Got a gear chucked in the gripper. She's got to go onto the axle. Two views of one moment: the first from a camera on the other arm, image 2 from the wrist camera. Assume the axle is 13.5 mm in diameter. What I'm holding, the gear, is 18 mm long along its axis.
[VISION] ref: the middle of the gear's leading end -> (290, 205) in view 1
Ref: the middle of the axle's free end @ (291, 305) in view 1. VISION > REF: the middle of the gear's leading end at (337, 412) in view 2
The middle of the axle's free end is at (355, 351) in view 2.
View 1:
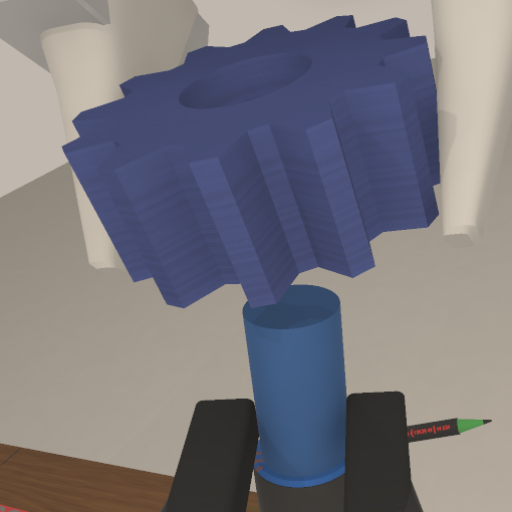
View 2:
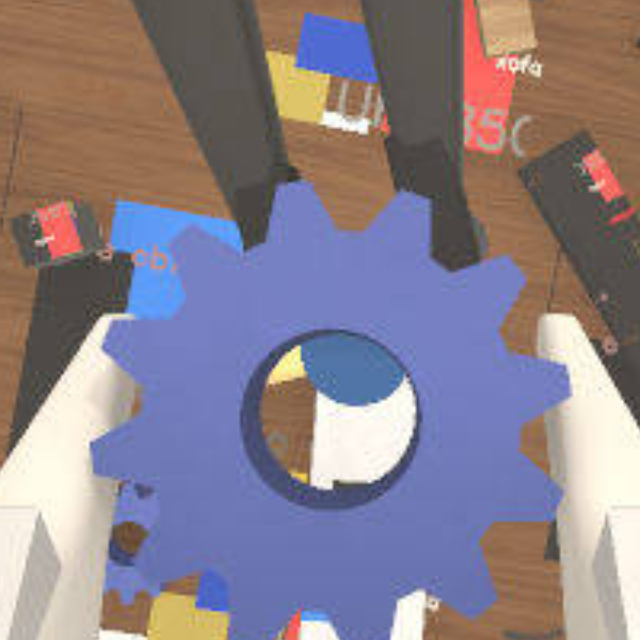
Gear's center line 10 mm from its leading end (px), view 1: (266, 138)
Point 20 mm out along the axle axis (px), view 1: (277, 165)
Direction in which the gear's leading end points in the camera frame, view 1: [0.22, 0.80, 0.56]
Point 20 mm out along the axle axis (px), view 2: (321, 389)
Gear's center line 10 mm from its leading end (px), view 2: (334, 415)
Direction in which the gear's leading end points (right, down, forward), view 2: [0.00, 0.07, 1.00]
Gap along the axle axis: 13.3 mm
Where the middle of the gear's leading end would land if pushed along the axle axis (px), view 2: (358, 384)
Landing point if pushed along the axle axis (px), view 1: (298, 292)
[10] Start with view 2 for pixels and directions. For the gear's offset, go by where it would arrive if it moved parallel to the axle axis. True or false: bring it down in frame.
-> False
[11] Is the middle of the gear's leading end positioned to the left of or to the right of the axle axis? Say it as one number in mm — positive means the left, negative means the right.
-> -0.4
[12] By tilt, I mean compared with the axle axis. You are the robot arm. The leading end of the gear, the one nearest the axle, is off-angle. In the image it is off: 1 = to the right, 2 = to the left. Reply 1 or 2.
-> 2
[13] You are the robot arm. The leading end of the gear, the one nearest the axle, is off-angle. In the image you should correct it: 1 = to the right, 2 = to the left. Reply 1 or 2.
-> 1
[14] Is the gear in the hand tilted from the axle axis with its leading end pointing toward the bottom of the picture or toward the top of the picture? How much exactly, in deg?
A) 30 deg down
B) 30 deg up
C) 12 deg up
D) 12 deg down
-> D
